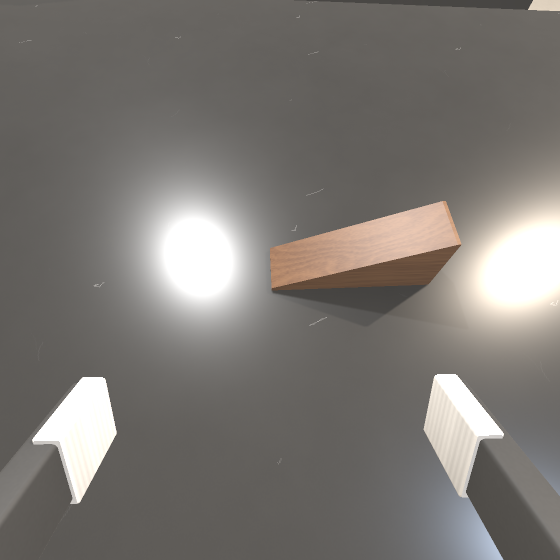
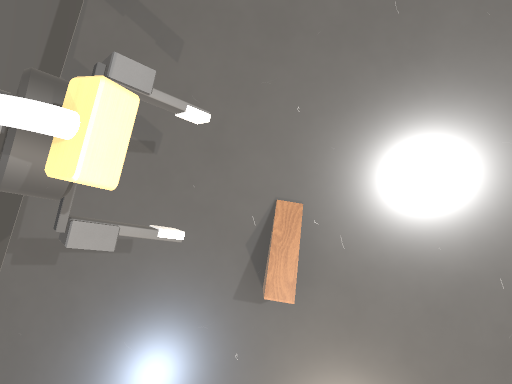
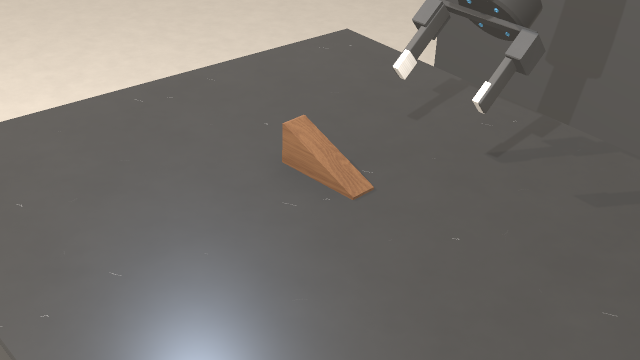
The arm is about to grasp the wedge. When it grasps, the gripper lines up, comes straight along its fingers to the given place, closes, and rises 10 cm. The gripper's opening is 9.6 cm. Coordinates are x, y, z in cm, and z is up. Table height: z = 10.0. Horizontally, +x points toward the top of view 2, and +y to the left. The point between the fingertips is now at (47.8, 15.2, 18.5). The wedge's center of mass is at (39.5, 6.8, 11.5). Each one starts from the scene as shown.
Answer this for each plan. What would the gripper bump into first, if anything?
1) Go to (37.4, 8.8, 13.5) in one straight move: Nothing
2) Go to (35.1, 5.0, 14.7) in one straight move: Nothing
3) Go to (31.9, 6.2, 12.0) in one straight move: The wedge
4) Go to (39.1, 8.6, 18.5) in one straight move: Nothing
